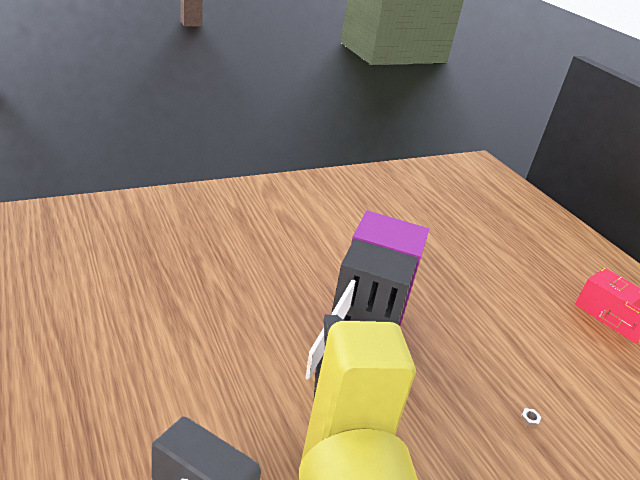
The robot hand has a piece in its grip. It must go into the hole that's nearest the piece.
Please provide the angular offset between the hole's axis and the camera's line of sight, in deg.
40°
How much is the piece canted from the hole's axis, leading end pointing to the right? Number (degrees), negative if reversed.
4
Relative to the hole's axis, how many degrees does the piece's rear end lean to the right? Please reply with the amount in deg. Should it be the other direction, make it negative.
-4
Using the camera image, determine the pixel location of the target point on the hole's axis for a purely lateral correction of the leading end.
(352, 293)
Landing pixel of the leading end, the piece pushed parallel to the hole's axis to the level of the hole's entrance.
(352, 291)
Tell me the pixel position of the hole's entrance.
(353, 291)
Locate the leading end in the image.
(351, 293)
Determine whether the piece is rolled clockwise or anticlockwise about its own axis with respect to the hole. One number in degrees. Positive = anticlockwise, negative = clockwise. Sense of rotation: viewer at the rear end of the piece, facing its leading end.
0
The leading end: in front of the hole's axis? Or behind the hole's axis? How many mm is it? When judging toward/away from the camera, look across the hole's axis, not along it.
Behind, 0.8 mm
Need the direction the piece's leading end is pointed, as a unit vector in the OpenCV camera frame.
[0.40, -0.55, 0.73]
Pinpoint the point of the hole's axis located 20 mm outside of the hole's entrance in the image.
(346, 308)
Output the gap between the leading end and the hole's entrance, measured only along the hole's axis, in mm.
2.6 mm
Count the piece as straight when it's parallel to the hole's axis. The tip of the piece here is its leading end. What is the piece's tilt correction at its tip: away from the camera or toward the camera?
The tip needs 6° away from the camera.
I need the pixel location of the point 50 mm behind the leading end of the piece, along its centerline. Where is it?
(323, 340)
